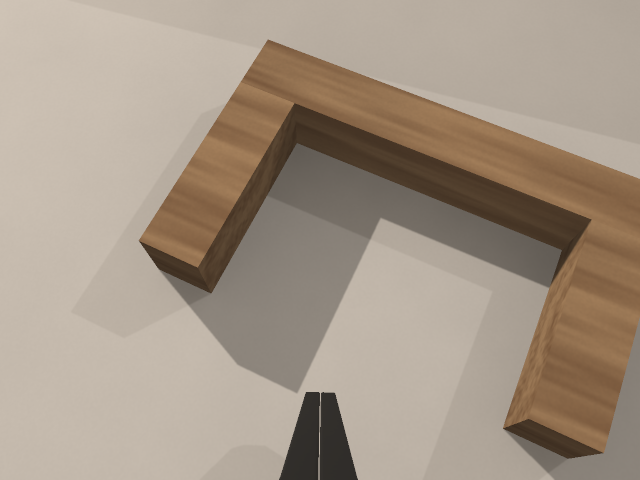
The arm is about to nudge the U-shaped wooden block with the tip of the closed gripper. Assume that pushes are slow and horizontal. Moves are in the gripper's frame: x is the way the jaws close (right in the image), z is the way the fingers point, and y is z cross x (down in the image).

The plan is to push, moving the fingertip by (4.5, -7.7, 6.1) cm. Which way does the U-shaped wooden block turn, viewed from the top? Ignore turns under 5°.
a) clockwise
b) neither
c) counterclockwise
b

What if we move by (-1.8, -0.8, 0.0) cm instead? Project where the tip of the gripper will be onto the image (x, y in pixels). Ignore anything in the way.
(237, 380)
